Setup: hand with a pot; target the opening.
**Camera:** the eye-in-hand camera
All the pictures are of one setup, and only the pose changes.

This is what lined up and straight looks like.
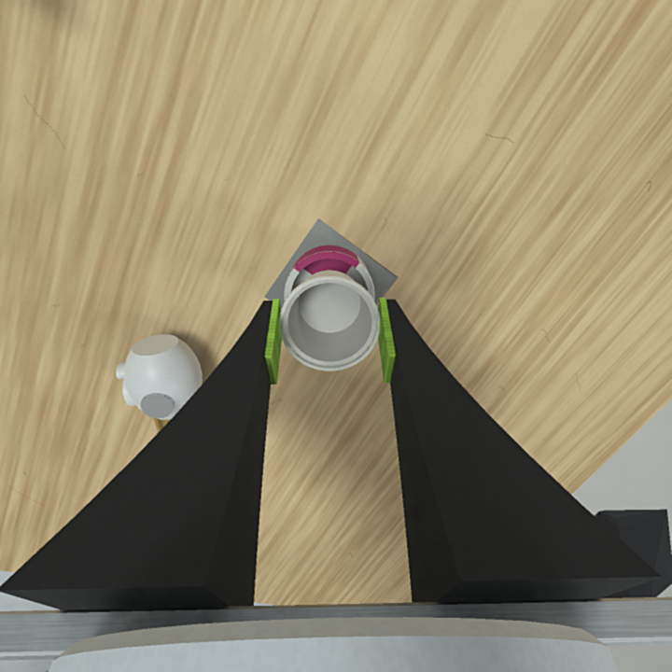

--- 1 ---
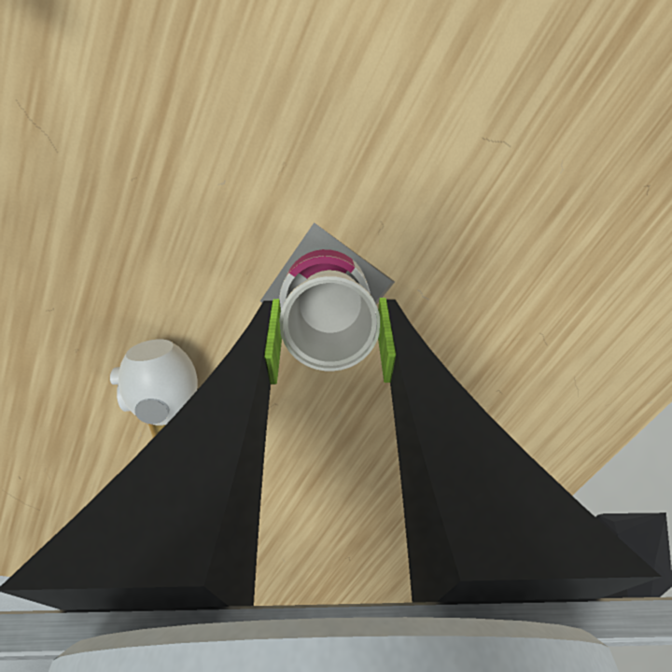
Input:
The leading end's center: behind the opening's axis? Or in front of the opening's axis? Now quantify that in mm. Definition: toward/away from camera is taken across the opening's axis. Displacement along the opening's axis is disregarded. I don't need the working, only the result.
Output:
2 mm in front
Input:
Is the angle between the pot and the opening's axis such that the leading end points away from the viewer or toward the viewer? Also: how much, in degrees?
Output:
0°
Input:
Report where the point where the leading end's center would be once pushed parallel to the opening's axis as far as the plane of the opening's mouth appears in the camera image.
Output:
[330, 298]
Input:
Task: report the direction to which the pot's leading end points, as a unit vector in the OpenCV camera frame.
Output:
[-0.01, -0.38, 0.93]
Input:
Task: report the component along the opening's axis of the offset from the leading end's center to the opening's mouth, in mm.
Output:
6

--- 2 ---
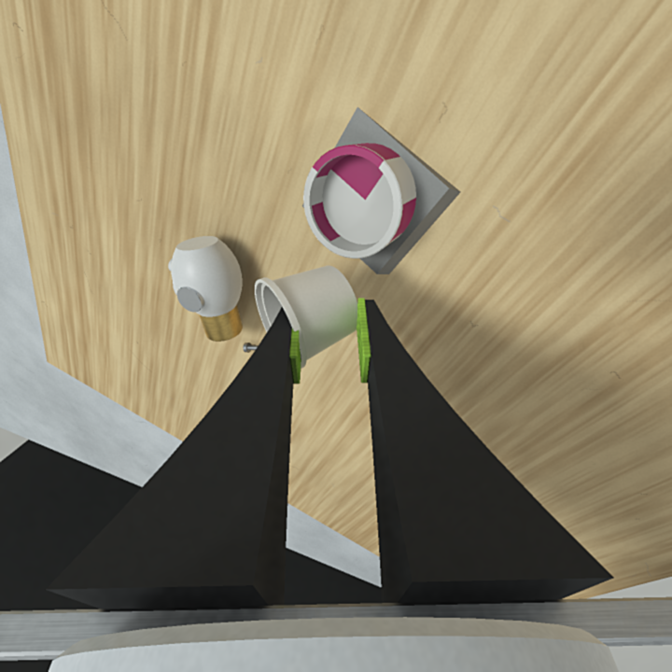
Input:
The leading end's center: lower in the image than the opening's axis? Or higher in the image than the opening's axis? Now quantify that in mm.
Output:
31 mm lower
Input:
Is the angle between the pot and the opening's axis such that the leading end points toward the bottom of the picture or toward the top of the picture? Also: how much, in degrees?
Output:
8° up
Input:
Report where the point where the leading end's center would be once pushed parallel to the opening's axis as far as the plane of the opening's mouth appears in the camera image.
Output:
[350, 290]
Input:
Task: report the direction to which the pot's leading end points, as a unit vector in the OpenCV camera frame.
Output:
[0.83, -0.39, 0.39]
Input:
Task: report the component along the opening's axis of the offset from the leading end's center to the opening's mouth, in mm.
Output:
10

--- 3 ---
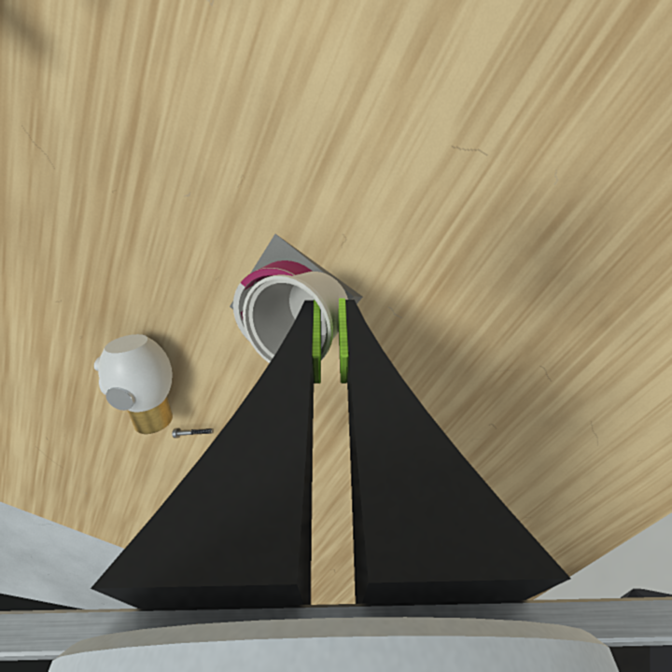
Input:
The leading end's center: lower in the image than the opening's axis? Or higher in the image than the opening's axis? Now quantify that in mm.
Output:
6 mm higher
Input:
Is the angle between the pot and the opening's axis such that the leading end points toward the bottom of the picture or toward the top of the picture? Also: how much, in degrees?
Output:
0°
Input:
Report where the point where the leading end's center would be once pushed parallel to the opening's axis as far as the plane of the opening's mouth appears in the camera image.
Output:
[319, 303]
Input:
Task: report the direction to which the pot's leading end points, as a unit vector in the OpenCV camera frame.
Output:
[0.39, -0.35, 0.85]
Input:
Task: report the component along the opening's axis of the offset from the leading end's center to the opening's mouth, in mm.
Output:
2

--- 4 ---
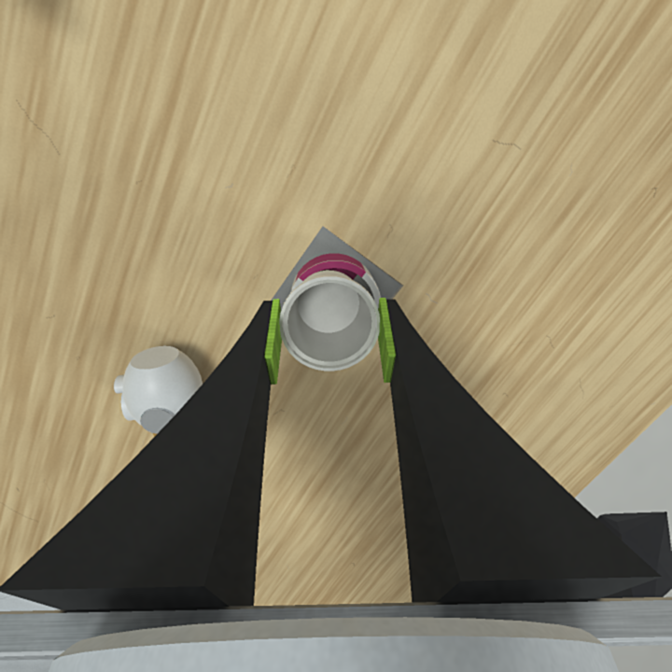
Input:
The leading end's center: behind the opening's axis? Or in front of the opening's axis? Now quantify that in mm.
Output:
3 mm in front
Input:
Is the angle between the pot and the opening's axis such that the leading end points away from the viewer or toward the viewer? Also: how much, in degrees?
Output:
0°
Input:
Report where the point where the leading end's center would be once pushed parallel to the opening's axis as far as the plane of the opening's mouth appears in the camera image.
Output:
[328, 301]
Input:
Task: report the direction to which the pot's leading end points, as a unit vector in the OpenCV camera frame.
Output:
[-0.04, -0.38, 0.92]
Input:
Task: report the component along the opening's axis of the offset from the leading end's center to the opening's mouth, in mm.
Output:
2
